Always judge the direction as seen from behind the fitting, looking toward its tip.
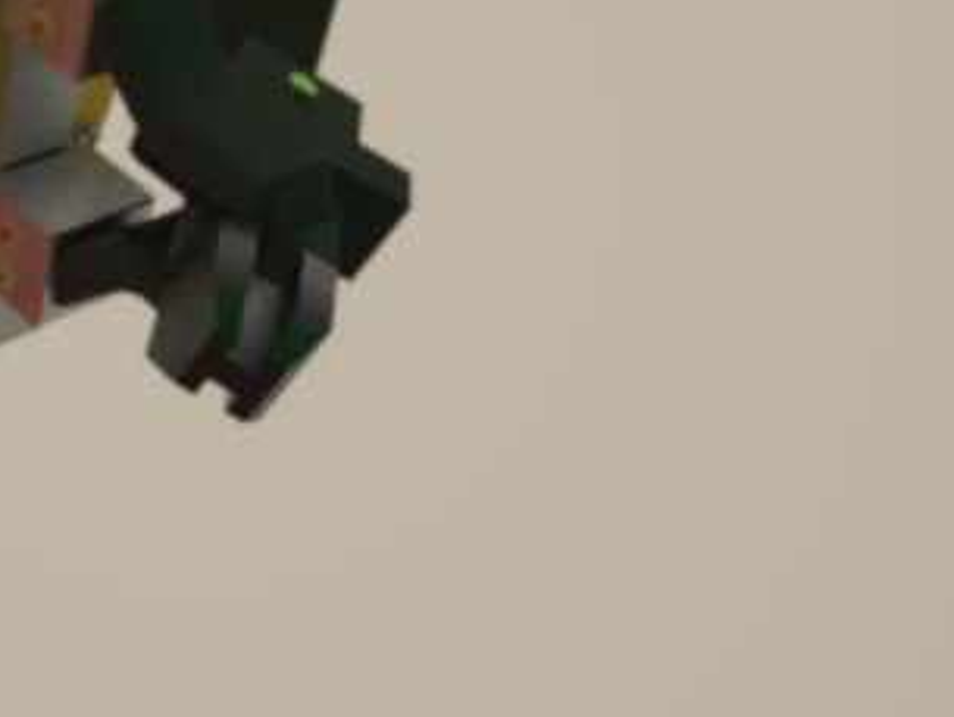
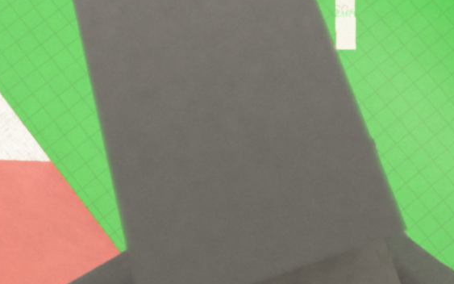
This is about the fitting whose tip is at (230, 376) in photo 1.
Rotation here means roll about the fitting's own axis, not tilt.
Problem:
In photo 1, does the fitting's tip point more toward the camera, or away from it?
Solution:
Toward
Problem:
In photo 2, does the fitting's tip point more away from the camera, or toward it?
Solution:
Away
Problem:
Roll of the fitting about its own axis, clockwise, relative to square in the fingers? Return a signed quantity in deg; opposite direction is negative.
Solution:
-19.6
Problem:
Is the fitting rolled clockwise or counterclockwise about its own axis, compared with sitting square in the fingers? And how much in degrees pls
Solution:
19.6 deg counterclockwise
